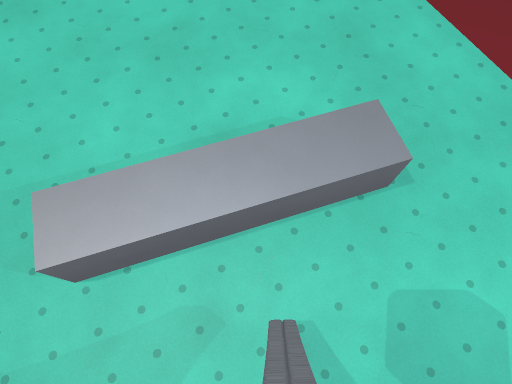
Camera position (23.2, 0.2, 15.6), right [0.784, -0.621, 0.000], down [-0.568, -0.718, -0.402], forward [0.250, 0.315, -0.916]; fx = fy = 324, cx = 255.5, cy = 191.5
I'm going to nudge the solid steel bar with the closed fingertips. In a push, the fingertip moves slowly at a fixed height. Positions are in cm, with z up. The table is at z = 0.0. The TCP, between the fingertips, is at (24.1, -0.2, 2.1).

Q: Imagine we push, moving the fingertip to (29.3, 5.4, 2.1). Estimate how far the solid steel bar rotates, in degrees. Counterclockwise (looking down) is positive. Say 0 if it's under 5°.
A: 18

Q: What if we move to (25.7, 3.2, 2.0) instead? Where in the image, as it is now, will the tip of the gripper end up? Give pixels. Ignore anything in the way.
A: (259, 236)

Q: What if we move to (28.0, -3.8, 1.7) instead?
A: (417, 340)

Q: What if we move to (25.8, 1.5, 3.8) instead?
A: (289, 257)
